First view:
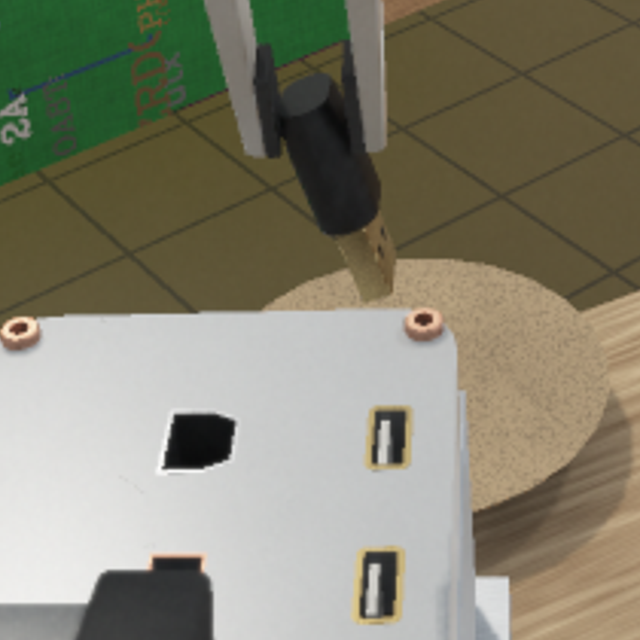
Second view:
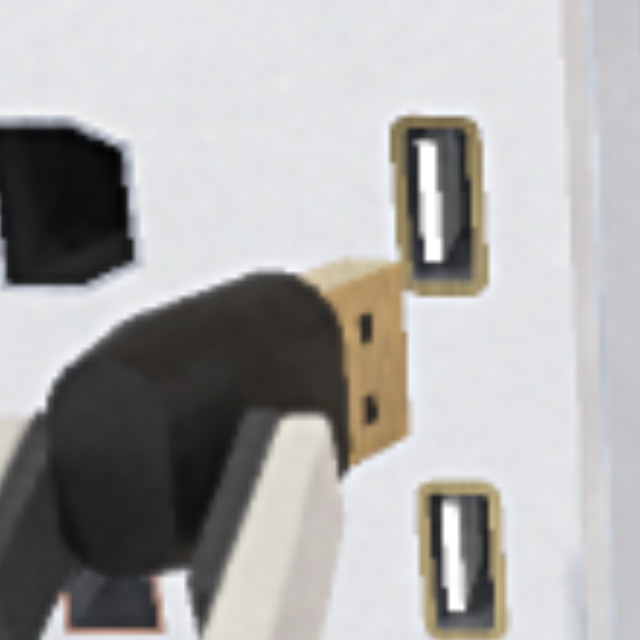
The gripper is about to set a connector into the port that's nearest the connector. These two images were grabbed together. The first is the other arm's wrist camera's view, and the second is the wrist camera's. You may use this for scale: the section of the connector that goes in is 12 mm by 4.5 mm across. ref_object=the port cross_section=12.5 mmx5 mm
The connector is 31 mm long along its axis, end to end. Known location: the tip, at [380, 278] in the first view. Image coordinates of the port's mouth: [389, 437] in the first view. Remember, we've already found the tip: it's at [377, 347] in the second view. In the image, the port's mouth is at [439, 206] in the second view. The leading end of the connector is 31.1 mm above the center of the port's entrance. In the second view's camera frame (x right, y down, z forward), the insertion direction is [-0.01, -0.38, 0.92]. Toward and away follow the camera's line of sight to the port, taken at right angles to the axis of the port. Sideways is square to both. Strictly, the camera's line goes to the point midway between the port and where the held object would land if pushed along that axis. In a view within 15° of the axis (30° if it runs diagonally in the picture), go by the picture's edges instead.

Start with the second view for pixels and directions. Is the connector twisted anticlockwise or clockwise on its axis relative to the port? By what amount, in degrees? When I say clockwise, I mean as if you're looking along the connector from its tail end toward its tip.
anticlockwise, 1 deg

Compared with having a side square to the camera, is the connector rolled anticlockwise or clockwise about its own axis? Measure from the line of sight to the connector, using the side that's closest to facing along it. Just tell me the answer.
clockwise
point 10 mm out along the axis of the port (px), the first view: [385, 386]
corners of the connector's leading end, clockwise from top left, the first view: [369, 261], [397, 253], [392, 296], [363, 304]
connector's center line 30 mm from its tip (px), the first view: [307, 103]
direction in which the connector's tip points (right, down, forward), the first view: [0.32, 0.87, 0.37]
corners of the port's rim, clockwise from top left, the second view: [402, 128], [467, 128], [476, 283], [413, 282]
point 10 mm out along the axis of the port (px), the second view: [418, 243]
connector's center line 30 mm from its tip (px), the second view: [124, 463]
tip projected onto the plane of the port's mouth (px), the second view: [448, 217]
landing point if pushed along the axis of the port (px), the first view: [393, 440]
